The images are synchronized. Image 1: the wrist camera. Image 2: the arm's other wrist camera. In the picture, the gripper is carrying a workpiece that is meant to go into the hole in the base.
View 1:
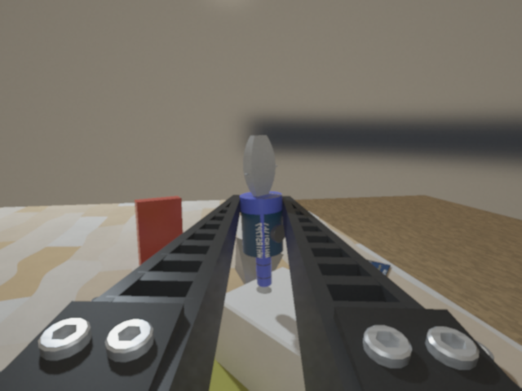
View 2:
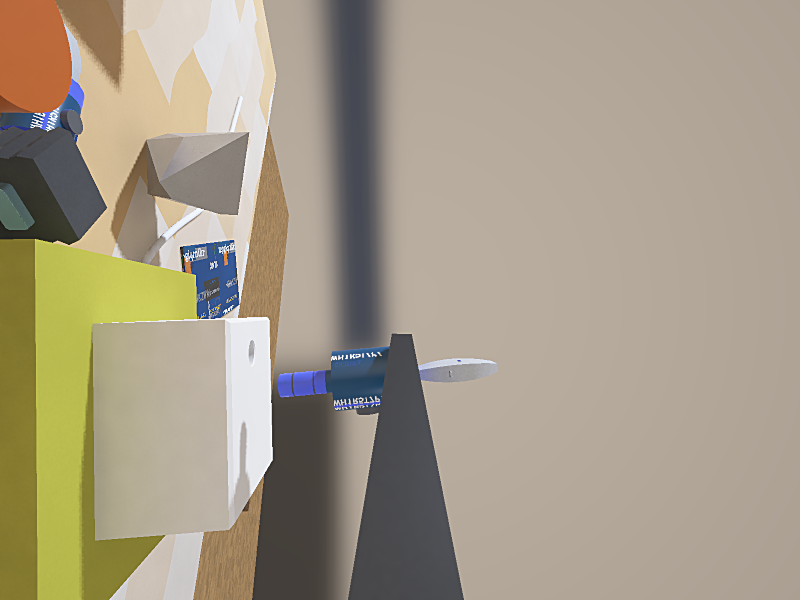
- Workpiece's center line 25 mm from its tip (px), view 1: [262, 233]
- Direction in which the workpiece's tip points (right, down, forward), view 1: [0.04, 0.98, 0.19]
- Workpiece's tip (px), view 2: [280, 385]
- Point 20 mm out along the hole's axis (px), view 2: [311, 350]
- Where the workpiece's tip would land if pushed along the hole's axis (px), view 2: [244, 387]
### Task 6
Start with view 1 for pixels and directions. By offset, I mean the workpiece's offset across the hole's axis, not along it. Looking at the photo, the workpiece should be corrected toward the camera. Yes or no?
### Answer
No
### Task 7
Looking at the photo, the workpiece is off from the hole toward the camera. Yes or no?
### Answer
Yes
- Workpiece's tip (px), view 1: [264, 283]
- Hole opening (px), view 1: [264, 289]
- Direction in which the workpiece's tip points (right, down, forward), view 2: [-0.99, 0.08, -0.06]
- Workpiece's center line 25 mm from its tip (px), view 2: [358, 378]
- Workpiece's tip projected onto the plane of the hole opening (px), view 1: [263, 304]
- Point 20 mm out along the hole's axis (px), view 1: [265, 254]
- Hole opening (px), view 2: [252, 353]
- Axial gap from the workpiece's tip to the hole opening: 1.13 cm
